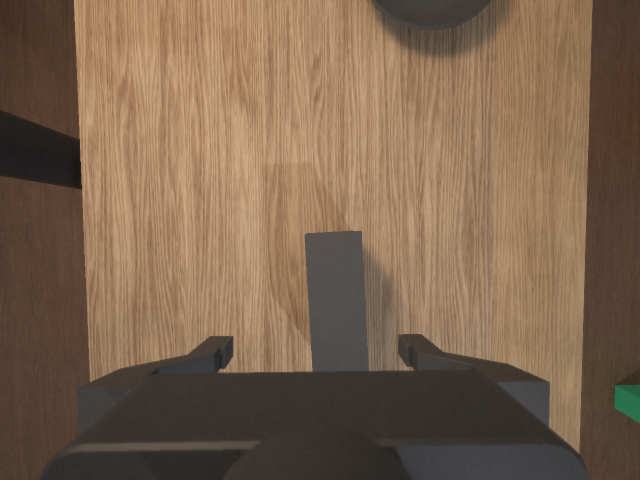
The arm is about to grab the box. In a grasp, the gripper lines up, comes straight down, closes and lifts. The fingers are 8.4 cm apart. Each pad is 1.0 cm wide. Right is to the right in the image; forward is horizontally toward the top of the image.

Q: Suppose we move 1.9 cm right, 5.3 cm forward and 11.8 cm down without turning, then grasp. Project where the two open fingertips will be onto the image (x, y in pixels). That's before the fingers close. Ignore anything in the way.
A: (289, 236) and (382, 235)

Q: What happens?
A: It's held firmly, and lifts cleanly.
